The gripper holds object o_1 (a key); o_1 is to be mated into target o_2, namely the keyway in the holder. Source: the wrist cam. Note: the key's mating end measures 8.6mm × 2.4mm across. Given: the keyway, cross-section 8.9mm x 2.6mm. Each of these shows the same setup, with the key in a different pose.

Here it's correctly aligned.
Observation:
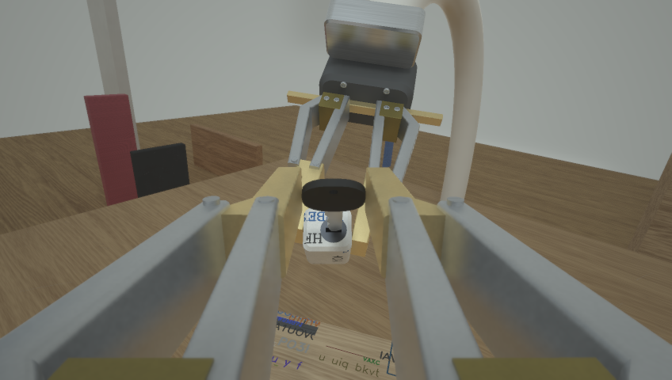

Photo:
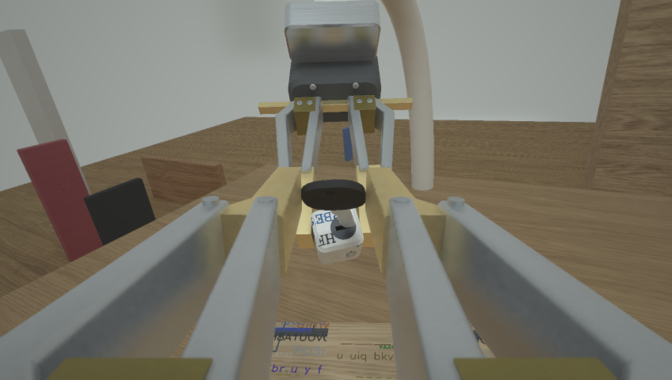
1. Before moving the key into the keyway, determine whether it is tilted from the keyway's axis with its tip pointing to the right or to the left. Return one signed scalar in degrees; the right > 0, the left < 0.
10
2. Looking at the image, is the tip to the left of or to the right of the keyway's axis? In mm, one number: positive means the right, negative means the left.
2
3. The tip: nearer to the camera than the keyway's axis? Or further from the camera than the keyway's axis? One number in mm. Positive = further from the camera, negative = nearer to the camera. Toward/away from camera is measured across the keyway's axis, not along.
-1
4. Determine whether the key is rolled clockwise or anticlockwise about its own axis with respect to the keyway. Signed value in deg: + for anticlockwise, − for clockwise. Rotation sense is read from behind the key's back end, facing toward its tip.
-13
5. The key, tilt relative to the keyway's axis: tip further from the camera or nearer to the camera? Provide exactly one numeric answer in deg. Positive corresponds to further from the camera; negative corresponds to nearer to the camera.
3
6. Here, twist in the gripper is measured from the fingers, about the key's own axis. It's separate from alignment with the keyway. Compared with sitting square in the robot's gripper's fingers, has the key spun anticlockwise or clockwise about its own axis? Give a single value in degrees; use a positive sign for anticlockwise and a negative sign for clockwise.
0
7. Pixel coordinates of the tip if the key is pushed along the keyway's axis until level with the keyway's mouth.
(347, 228)

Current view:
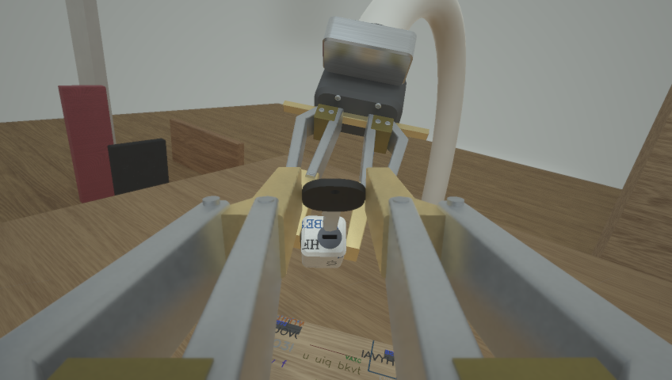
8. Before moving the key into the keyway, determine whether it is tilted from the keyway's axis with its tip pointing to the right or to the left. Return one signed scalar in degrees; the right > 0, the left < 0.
0
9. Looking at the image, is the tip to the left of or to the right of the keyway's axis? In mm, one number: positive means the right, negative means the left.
-2
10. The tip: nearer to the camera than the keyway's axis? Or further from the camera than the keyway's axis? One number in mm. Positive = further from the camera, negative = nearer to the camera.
-2
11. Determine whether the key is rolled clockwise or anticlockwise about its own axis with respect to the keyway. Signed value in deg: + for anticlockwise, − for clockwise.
0
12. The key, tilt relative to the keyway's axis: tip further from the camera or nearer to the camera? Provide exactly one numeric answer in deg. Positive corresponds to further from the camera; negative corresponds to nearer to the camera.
0
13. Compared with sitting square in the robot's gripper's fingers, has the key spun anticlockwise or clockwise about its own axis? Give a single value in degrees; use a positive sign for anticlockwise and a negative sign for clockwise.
0
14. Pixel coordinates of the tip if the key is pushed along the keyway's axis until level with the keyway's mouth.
(326, 238)

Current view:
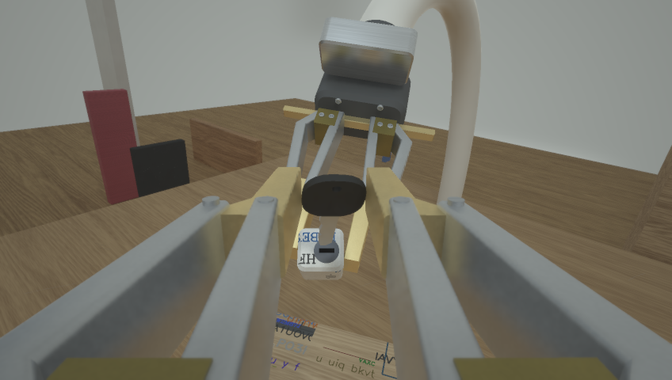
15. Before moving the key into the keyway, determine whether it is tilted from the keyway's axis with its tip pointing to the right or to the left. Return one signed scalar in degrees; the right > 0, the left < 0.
-8
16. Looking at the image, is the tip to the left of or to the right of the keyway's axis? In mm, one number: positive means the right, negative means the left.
-2
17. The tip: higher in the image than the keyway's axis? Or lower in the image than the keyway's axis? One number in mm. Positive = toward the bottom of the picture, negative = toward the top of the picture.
0
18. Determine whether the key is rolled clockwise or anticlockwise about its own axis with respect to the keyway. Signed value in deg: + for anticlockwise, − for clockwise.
3
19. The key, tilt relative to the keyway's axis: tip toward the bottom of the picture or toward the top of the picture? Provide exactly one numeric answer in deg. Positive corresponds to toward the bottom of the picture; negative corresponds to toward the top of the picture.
12
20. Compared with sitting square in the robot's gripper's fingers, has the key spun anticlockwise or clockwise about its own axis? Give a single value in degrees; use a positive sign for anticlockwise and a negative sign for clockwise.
4
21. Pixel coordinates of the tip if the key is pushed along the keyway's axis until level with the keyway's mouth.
(323, 250)

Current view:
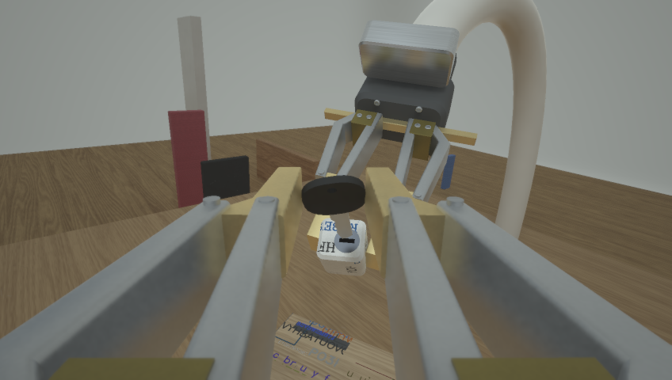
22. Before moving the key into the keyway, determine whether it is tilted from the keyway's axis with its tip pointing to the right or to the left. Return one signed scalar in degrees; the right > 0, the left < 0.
0
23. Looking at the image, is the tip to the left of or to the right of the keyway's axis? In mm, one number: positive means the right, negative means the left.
-1
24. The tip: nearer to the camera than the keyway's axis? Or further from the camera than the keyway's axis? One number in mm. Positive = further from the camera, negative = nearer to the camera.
-1
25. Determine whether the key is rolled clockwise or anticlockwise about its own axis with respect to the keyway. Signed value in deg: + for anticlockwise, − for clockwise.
13
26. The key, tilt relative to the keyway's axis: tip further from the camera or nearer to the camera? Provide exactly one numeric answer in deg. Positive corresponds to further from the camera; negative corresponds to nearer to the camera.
-2
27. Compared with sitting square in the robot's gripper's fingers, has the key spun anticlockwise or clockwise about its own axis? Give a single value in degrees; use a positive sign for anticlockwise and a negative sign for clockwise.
5
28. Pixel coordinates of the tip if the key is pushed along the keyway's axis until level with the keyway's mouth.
(346, 242)

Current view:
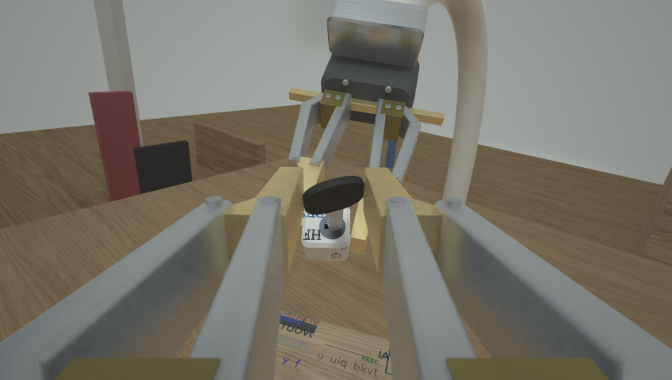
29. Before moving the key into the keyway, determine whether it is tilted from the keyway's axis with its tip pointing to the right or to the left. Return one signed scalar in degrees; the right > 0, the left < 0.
0
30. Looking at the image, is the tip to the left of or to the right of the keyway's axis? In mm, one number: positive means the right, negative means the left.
1
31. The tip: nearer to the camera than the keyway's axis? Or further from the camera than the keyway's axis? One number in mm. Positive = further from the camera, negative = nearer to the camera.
-2
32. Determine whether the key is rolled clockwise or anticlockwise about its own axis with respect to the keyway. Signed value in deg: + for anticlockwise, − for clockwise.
17
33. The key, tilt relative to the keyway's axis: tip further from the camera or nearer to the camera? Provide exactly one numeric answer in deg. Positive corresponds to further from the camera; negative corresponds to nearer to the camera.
0
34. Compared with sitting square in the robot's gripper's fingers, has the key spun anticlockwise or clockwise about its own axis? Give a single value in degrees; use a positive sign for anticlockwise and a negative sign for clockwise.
16
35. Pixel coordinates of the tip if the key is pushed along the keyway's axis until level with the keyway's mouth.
(333, 229)

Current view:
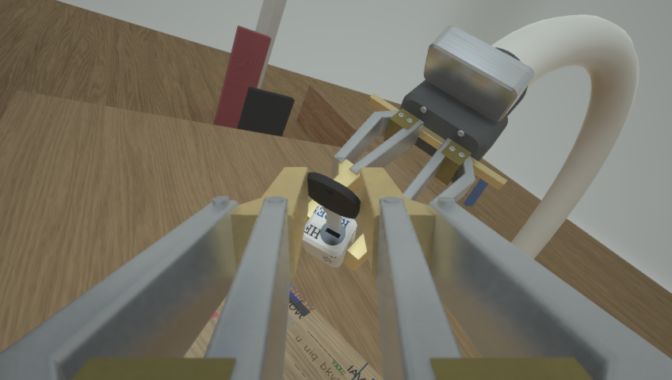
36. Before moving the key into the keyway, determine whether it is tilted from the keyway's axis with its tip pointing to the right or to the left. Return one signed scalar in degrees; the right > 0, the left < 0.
0
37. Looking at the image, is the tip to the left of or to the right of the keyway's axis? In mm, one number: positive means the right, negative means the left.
0
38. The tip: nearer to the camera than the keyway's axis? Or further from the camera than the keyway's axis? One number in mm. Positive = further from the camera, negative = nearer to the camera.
0
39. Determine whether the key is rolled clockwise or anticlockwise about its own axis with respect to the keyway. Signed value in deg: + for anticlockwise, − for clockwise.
0
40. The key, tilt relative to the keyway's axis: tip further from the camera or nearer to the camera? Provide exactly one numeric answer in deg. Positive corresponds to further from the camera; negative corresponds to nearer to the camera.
0
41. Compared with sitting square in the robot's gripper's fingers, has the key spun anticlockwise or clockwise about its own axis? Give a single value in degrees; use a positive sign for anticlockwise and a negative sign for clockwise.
-30
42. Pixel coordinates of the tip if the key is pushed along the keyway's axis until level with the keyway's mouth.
(332, 232)

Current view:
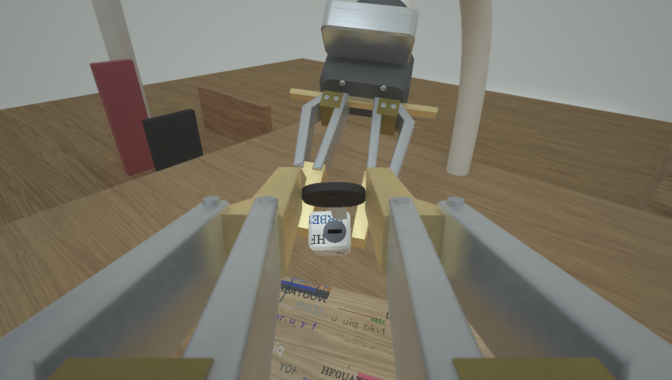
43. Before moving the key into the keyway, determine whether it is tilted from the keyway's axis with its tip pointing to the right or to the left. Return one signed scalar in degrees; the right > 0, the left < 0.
1
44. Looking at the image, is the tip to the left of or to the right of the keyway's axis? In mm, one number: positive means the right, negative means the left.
4
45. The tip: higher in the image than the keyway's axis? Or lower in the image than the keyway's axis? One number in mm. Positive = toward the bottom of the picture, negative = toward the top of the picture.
-2
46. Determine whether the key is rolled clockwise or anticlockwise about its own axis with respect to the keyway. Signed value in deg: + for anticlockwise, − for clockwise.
-1
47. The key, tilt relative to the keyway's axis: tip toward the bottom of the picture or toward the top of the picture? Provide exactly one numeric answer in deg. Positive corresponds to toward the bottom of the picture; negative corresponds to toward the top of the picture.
0
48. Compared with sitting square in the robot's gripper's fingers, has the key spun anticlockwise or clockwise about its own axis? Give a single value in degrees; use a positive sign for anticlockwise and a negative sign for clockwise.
0
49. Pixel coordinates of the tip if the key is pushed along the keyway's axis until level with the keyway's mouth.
(340, 228)
